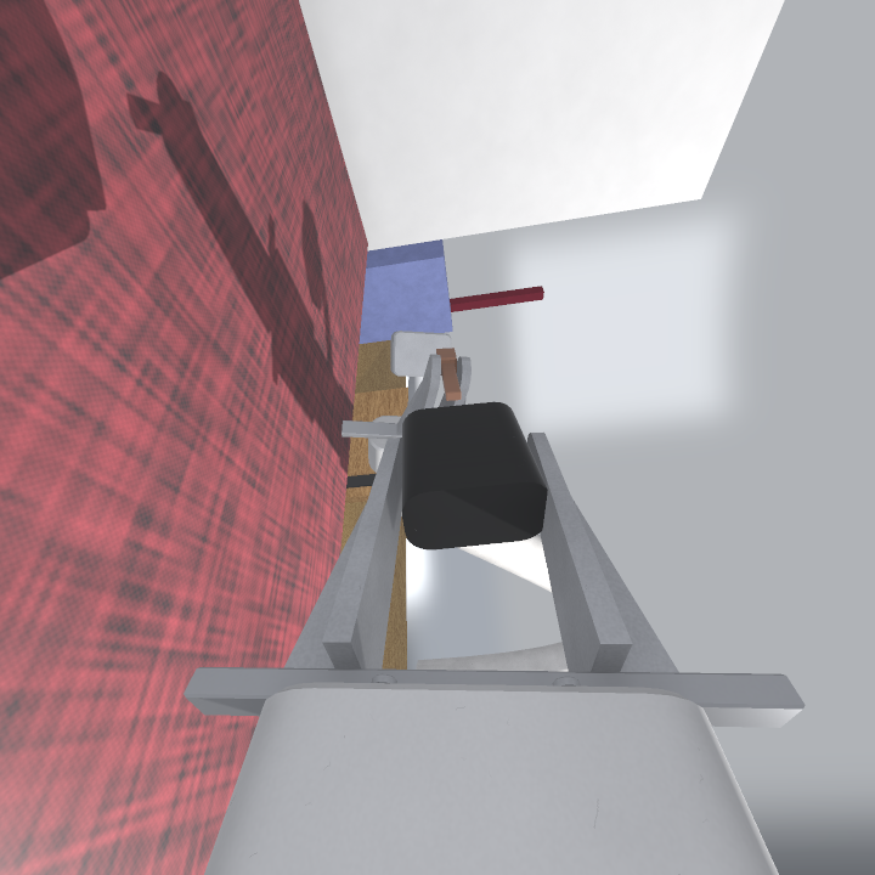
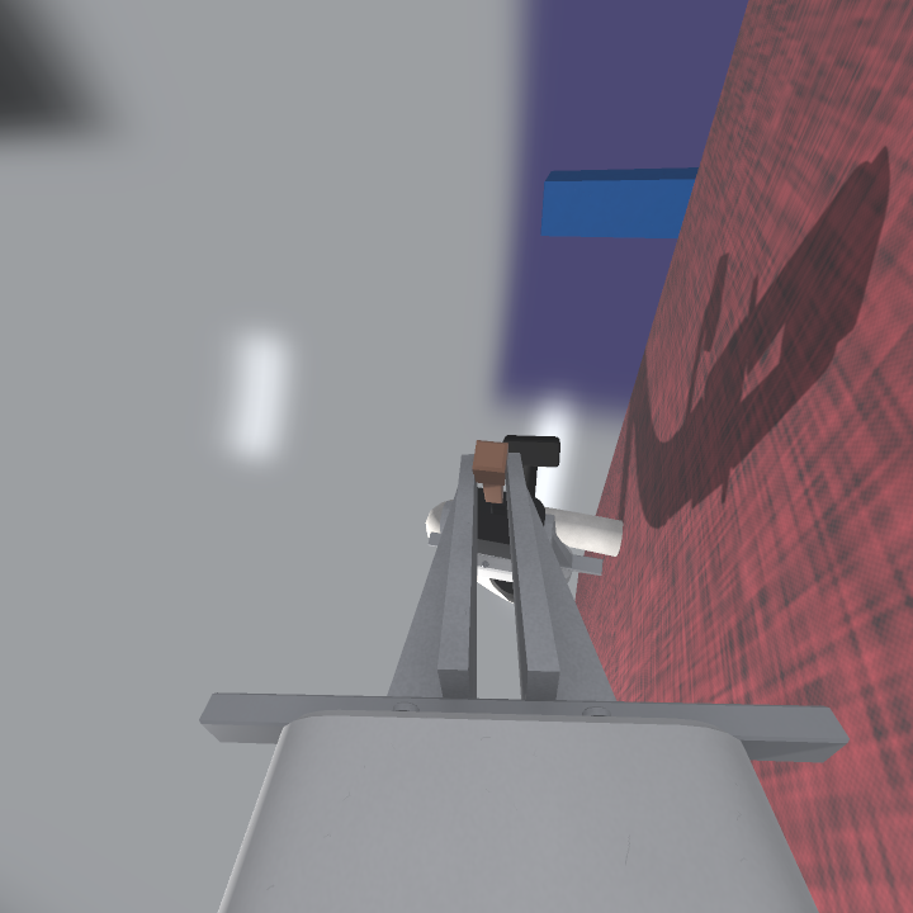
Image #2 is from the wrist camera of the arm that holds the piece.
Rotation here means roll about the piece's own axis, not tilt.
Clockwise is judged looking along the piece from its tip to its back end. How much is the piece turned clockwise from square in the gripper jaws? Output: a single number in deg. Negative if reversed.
-9
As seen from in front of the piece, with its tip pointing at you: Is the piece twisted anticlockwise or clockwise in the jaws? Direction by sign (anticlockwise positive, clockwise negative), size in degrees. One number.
9
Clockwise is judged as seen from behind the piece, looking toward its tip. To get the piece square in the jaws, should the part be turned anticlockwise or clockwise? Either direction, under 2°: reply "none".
Anticlockwise
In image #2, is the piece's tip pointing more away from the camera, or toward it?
Away
